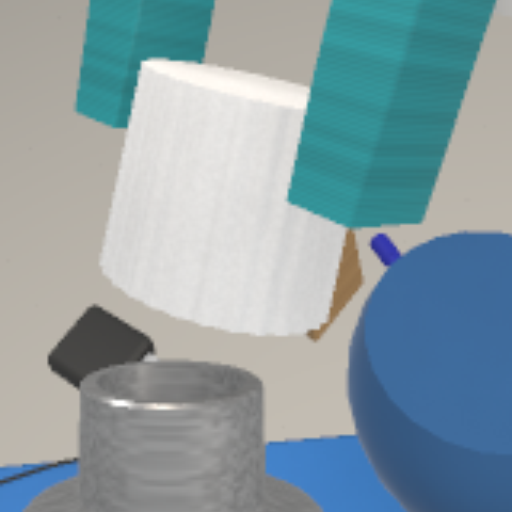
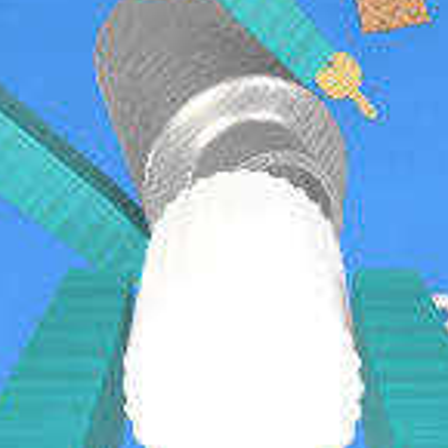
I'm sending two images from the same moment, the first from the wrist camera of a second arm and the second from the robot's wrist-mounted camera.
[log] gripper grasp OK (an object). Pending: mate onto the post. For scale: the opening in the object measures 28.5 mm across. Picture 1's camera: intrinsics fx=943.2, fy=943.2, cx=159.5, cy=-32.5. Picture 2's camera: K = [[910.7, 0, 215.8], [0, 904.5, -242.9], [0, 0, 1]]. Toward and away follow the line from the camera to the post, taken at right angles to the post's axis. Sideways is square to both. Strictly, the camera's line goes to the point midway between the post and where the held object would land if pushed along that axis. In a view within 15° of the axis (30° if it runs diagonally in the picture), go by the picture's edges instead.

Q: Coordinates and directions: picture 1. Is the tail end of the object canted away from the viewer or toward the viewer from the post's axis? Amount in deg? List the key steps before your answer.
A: If it were straight, the object would be seen about 82° from end-on
It's seen about 72° from end-on
Its tail end leans 82 - 72 = 10° toward the viewer, so its leading end points away from the viewer
Answer: toward, 10 degrees

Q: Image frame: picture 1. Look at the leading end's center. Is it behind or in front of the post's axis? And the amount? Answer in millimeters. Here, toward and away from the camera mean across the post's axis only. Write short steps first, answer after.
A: Picture 1: leading end at (213,284), post at (171,380)
Picture 2: leading end at (243,265), post at (276,224)
Let g be the gap along the axis, d the offset away from picture 1's camera, and s the offset to the right in picture 1
s ≈ 6.4 mm
In picture 1 it looks 12.6 mm out along the axis: 0.97 g + 0.23 d = 12.6
In picture 2 it looks 2.0 mm out along the axis: 0.53 g + 0.83 d + 0.2 s = 2.0
Solving: g = 15.1 mm, d = -8.8 mm
Answer: in front, 8.8 mm

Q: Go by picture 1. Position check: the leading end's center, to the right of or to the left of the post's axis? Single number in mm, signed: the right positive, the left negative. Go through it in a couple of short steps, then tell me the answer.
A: Leading end at (213,284), post at (171,380)
Gap along the axis ≈ 15.0 mm
Pushed straight on, it lands at (215,395)
Its miss has a component of 43.8 px to the right
Scale that way ≈ 6.87 px/mm
Offset = 43.8 / 6.87 = 6.4 mm
Answer: 6.4

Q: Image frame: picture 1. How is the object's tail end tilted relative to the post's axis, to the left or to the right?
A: right

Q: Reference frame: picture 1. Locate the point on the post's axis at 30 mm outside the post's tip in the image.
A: (169,176)

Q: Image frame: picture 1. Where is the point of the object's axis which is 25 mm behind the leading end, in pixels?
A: (249,114)

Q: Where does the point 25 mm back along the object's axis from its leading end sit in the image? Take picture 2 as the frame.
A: (242,365)

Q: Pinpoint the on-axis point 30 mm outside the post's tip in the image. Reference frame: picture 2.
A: (335,317)

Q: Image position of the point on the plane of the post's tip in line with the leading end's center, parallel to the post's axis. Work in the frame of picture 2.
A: (221,222)

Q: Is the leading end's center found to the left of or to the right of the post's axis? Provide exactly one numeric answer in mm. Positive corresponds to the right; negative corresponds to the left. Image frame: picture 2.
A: -8.5

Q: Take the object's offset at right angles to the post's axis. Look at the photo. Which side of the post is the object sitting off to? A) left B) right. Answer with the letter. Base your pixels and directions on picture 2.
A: A
